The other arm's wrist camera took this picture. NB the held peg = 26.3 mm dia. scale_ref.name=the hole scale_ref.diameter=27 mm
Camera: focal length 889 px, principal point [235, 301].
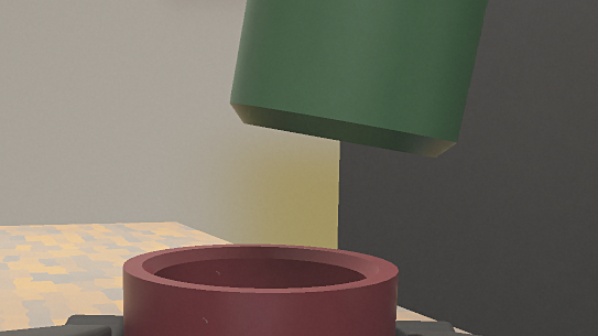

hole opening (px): [260, 264]
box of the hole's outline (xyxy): [153, 248, 367, 285]
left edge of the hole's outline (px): [154, 262]
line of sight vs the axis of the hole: 79.9°
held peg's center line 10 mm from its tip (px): [355, 51]
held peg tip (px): [338, 140]
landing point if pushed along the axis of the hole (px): [333, 275]
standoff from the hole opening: 1.6 cm
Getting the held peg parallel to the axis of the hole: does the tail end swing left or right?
left
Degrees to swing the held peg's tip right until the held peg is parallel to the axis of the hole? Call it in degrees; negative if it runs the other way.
9.2
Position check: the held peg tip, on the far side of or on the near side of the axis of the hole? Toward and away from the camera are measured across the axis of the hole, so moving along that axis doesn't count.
near side
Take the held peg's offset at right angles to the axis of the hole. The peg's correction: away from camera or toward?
Away from the camera.
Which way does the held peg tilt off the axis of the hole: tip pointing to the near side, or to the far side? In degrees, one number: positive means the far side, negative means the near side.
-1.6
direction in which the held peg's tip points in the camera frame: [-0.17, 0.97, 0.20]
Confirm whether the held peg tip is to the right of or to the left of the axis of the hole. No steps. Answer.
right
